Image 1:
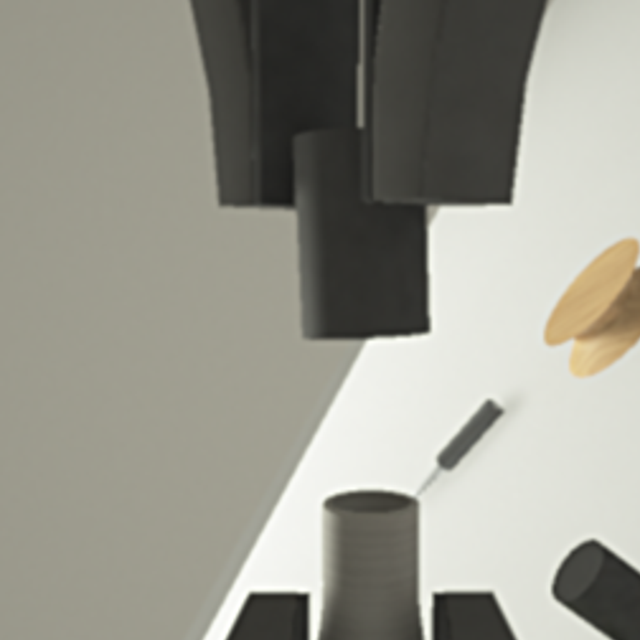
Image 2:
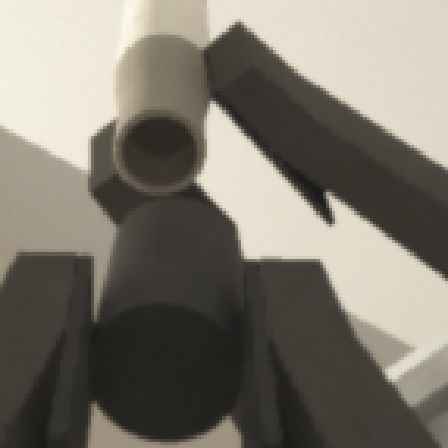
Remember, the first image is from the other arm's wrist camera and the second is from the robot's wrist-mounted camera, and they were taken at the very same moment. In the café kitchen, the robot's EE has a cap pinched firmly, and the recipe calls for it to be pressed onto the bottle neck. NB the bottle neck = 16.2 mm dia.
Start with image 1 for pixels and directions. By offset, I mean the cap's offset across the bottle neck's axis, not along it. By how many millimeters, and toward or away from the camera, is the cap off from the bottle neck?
5.6 mm toward the camera.

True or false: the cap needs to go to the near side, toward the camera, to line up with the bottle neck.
False

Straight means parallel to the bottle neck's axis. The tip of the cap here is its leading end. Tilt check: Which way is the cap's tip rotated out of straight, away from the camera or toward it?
The tip is rotated 2° toward the camera.

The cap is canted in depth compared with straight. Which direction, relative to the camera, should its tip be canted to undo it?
Away from the camera

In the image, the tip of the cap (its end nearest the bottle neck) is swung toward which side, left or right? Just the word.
right

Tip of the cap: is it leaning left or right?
Right.
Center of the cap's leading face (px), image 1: (366, 335)
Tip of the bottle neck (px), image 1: (371, 501)
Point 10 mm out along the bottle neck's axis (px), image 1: (370, 441)
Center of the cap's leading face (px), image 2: (176, 256)
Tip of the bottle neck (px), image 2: (159, 152)
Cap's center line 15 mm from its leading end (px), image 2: (170, 310)
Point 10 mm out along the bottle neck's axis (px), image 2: (158, 177)
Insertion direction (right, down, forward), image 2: [0.02, -0.26, 0.97]
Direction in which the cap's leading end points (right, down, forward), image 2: [0.07, -0.25, 0.97]
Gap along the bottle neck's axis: 27.8 mm
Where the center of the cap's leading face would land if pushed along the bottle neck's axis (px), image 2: (177, 177)
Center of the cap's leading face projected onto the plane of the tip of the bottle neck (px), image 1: (366, 511)

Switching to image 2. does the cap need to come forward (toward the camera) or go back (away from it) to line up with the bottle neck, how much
forward, 4.6 mm

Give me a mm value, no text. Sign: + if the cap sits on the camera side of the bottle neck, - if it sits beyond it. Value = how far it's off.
-4.6

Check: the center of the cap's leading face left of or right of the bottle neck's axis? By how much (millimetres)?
3.3 mm right
